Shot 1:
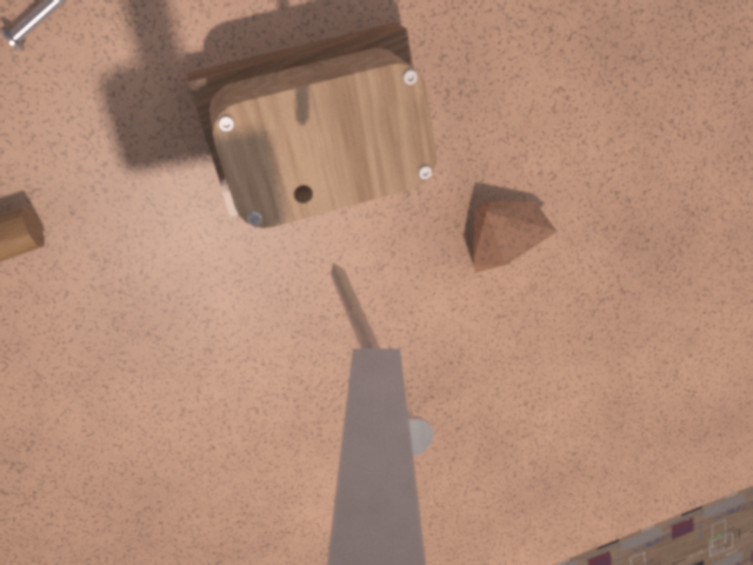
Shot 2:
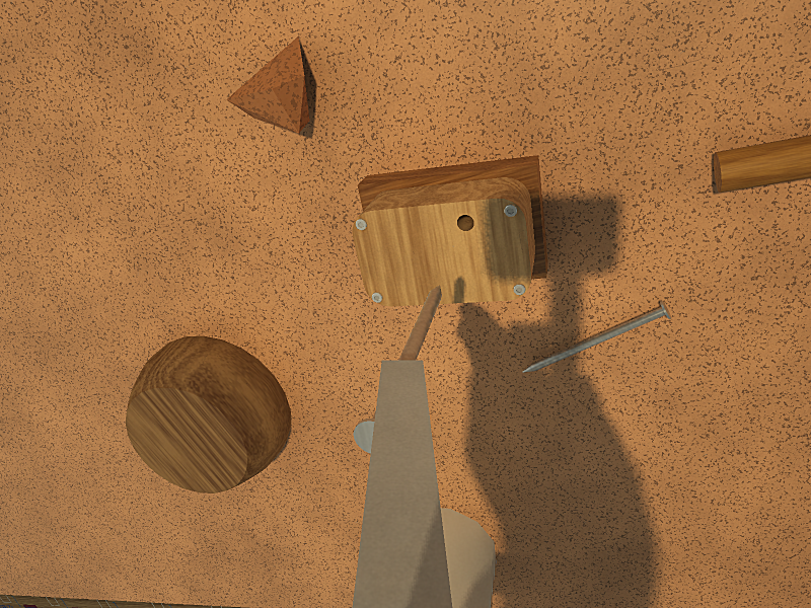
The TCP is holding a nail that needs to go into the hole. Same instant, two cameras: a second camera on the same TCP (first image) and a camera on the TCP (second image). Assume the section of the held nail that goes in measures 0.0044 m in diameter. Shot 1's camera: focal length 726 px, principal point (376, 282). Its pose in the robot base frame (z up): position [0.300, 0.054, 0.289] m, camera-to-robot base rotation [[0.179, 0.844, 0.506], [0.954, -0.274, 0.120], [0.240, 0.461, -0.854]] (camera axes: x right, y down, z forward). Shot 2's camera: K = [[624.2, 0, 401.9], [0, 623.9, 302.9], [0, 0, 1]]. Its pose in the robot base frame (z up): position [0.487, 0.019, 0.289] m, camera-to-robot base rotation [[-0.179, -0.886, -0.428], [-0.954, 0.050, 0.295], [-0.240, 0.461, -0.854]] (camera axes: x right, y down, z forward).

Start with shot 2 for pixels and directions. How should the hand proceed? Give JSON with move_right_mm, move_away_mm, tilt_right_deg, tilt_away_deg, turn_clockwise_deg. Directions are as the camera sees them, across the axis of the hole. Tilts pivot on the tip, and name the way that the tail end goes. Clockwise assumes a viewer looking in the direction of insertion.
{"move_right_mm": -0.4, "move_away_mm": -0.7, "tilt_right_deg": 0, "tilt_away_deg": 0, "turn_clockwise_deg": 0}
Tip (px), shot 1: (333, 263)
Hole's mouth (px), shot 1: (303, 194)
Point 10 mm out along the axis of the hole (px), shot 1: (307, 204)
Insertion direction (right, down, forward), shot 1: [-0.24, -0.46, 0.85]
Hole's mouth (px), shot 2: (465, 223)
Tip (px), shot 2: (439, 286)
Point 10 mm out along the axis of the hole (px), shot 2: (461, 231)
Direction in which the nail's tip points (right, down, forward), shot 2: [0.24, -0.46, 0.85]
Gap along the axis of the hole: 58.5 mm
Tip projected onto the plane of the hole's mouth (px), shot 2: (465, 224)
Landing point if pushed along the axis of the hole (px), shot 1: (302, 192)
